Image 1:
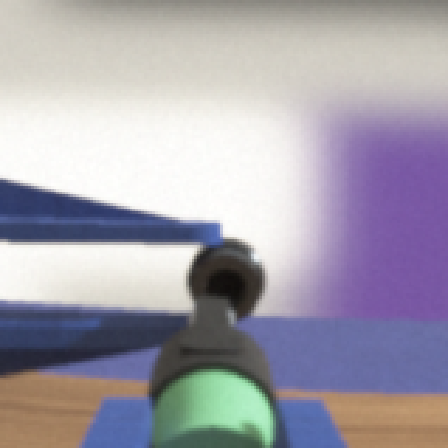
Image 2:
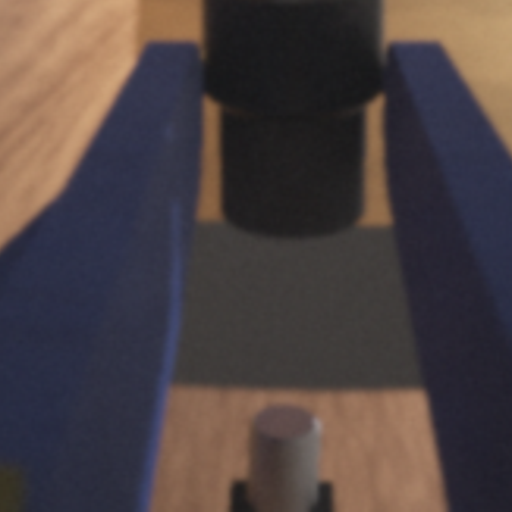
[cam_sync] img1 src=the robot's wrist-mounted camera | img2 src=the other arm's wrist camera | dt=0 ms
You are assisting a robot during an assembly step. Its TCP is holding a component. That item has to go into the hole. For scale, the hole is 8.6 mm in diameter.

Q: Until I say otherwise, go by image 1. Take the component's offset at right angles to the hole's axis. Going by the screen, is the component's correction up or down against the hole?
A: The correction is up on the screen.

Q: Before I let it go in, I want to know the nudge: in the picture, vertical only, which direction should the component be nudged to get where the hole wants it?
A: Up

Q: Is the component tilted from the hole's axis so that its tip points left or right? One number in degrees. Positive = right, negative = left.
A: -1.1

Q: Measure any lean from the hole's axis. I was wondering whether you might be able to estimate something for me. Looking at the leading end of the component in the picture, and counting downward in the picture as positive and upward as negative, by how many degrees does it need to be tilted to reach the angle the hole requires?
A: +1.7°

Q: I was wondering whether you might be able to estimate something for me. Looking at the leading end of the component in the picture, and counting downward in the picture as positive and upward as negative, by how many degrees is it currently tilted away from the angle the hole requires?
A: -1.7°
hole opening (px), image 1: x=226, y=290
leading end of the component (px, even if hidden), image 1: x=210, y=316
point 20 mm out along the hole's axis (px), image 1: x=226, y=307
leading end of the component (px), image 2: x=285, y=420
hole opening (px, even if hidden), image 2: x=292, y=209
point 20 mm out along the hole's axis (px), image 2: x=292, y=374
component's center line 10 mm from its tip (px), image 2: x=282, y=489
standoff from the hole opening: 24.4 mm
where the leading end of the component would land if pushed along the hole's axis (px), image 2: x=284, y=219
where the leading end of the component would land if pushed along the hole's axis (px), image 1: x=212, y=293

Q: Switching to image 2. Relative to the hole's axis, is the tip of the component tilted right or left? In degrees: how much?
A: 1.7 degrees right
